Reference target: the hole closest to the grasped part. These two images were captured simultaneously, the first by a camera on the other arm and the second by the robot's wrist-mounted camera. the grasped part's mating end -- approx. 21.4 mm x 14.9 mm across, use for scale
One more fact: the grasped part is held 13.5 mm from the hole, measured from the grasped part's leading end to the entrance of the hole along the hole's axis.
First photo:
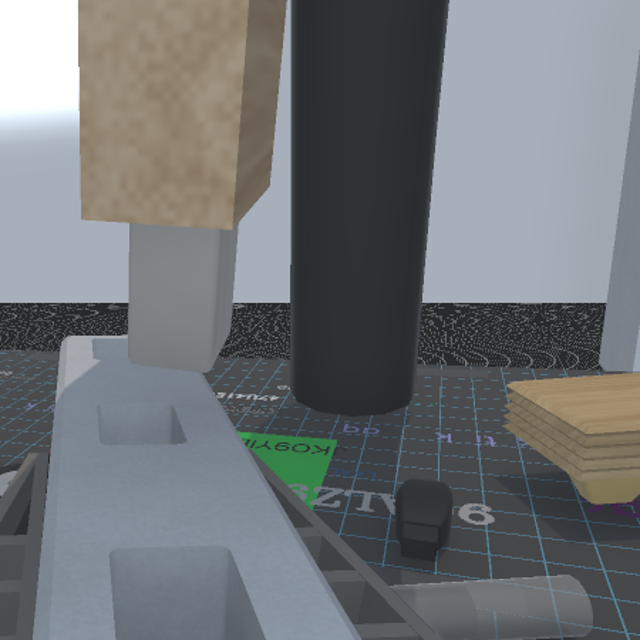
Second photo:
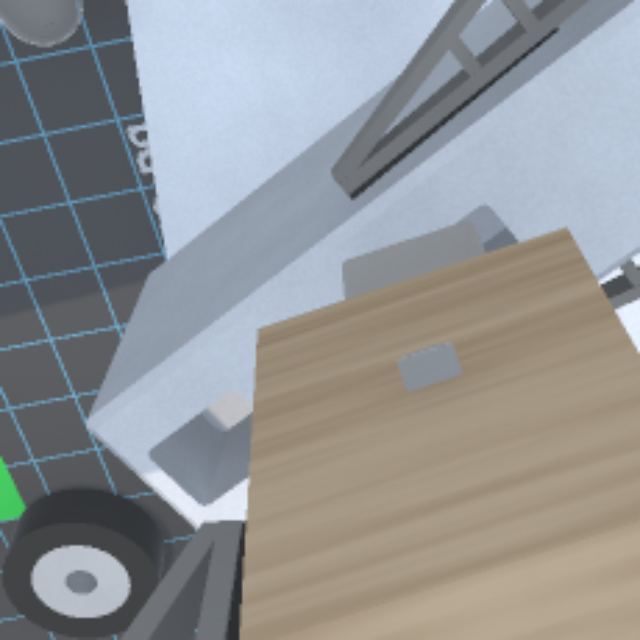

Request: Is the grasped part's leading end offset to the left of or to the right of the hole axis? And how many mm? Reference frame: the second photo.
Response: 6.7 mm left
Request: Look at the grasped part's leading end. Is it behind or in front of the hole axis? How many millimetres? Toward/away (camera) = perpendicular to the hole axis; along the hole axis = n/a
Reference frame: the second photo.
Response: 4.9 mm in front
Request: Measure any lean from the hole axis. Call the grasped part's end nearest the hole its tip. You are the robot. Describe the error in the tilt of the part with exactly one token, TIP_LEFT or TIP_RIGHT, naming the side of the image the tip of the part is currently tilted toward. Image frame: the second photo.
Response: TIP_LEFT
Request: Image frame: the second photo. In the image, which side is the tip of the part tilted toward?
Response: Left
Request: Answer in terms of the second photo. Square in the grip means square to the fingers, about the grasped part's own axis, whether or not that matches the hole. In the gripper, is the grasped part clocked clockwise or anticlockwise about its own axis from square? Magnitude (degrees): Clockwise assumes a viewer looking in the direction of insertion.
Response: 17° anticlockwise
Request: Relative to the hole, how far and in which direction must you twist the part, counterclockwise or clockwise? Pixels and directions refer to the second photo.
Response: Twist it 21° counterclockwise.
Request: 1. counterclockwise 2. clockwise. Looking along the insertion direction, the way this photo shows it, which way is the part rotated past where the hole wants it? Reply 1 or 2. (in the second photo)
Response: 2
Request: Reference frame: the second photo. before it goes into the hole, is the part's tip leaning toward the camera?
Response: no
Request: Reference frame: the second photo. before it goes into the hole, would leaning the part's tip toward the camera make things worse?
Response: no
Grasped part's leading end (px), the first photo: (181, 348)
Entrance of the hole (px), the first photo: (139, 422)
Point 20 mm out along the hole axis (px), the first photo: (140, 316)
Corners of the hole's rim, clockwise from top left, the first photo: (96, 403), (171, 402), (188, 443), (100, 445)
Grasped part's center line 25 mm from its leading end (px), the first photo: (187, 210)
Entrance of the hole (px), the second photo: (461, 273)
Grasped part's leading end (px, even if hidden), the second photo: (420, 281)
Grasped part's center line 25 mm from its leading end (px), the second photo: (435, 344)
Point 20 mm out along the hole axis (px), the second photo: (464, 327)
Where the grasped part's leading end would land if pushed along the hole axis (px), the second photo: (420, 247)
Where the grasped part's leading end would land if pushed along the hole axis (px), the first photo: (179, 417)
